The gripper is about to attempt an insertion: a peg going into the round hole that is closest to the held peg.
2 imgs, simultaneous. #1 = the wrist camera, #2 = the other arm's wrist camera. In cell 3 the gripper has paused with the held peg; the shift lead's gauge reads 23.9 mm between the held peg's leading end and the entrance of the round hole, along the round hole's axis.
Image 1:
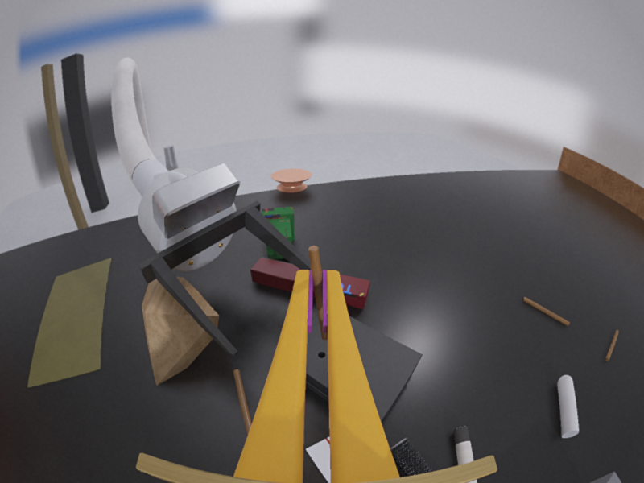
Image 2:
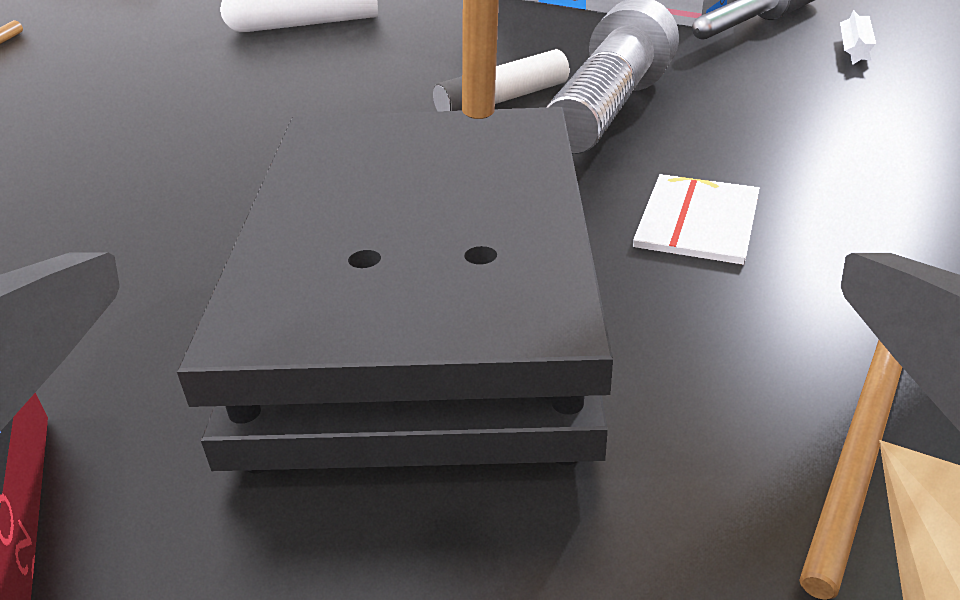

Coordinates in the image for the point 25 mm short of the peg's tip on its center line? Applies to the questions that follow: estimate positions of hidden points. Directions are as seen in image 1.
(321, 311)
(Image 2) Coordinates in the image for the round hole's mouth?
(480, 255)
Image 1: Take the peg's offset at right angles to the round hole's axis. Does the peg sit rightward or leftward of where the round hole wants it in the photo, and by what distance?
Rightward, 2.0 mm
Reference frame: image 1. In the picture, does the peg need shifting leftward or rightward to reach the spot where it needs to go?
It needs shifting leftward.
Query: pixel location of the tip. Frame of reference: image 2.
(478, 112)
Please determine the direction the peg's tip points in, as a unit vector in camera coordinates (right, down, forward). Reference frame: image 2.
[-0.02, 0.75, 0.67]
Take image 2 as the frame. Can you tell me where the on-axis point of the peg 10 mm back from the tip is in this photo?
(479, 49)
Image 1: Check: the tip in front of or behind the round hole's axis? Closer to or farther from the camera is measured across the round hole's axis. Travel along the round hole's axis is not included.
In front
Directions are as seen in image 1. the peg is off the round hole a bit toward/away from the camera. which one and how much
toward, 2.2 mm
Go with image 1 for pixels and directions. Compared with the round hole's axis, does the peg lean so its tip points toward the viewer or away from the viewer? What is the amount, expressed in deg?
0°
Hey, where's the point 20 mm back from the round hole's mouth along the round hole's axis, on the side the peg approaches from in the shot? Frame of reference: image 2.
(475, 144)
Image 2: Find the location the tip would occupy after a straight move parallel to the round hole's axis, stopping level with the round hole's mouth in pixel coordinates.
(483, 245)
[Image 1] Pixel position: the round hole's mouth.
(321, 354)
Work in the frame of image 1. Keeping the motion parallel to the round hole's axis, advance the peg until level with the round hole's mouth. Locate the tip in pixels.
(324, 357)
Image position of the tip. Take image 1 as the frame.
(325, 337)
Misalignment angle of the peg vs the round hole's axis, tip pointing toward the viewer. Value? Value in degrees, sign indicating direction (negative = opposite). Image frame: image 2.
-5
